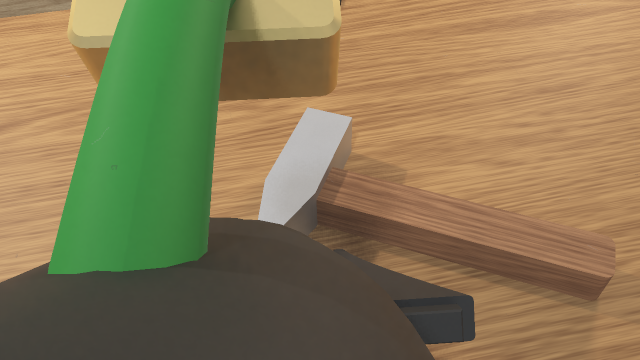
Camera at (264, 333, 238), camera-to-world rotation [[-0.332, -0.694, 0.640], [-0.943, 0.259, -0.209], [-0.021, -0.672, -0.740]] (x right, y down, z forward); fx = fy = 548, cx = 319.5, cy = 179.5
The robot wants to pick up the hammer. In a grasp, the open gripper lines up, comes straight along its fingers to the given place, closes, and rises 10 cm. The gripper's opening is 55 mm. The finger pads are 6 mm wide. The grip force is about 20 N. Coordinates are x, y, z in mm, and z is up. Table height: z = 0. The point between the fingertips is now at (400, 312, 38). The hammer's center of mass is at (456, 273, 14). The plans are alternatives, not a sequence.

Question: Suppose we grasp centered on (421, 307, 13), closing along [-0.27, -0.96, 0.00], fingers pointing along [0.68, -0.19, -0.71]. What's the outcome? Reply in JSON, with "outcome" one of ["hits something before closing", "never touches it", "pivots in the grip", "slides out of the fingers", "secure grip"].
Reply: {"outcome": "pivots in the grip"}

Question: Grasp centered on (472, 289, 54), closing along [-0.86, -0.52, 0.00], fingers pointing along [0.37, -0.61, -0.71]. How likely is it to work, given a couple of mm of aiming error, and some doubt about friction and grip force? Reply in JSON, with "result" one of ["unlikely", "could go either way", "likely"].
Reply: {"result": "unlikely"}
